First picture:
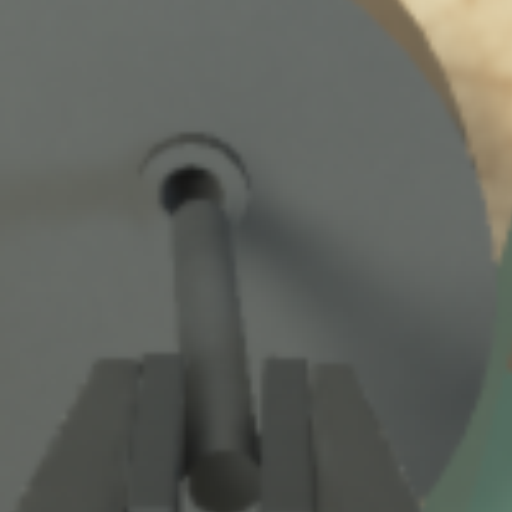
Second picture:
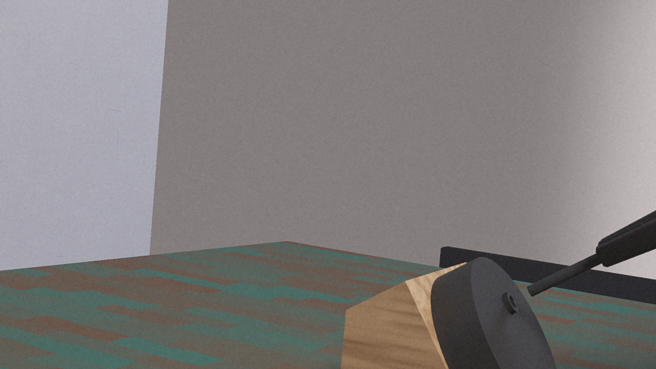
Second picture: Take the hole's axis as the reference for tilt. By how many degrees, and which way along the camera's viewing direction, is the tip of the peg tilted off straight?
3° toward the camera
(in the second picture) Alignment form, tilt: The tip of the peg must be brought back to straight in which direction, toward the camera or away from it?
The tip must be brought back 3° away from the camera.
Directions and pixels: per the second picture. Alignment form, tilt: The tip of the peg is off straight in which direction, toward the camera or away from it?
The tip is off straight by 3° toward the camera.
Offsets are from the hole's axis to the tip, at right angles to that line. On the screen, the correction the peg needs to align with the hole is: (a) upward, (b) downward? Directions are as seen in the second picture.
(b) downward
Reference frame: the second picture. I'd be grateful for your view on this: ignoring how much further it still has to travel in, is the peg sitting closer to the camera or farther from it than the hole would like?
farther
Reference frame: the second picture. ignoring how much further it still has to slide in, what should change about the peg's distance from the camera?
make it closer
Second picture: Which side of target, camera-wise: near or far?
Far.
